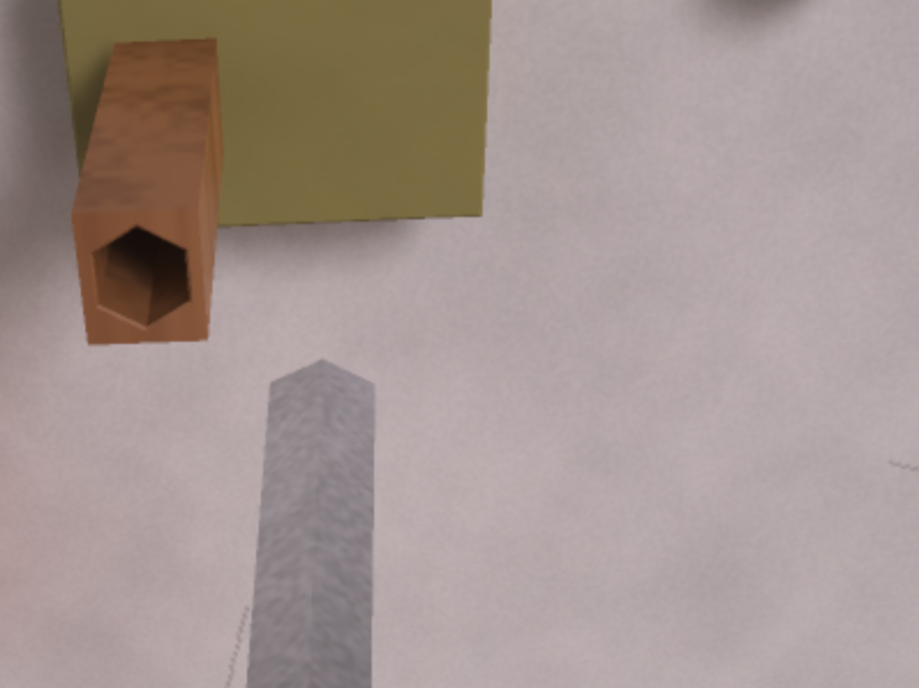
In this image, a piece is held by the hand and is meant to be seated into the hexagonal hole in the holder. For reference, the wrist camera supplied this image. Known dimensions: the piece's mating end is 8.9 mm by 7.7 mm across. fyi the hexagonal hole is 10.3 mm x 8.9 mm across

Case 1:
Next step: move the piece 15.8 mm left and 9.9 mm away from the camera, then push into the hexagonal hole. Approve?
Not yet. Tilt the piece's back end 10° toward the camera, pivoting on its tip. Then make that move, and guide it straight in.
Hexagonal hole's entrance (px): x=141, y=278
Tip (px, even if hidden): x=322, y=403
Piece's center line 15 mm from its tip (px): x=316, y=544
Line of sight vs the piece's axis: 39°
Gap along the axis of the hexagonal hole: 39.7 mm
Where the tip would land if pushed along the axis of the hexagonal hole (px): x=315, y=191
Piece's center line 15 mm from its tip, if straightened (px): x=325, y=513
